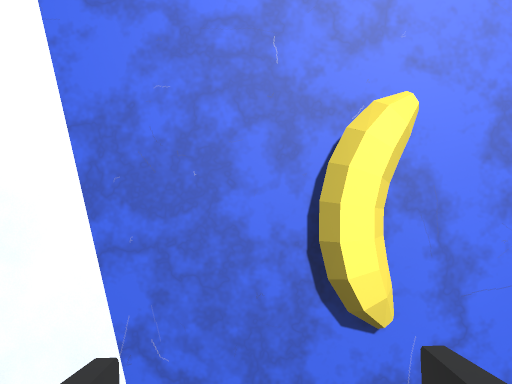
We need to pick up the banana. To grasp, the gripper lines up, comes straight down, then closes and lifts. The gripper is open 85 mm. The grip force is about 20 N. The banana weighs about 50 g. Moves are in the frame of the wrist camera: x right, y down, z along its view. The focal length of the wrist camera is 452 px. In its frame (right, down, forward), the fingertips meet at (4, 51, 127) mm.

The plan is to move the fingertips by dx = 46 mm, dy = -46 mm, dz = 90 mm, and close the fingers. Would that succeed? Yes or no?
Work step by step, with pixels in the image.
Open fingertips: (271, 206) and (449, 199)
Their height above the table: 7 mm
Way in: clear.
The fingers overlap it by 20 mm from their tips.
Width at the pads: 31 mm
Once gripped, the pads press on it about 5° from head-on.
Weight: about 50 g
Center of mass: (363, 206), 6 mm horizontally from the middle of where it's gripped
The pads can hold that.
Answer: Yes
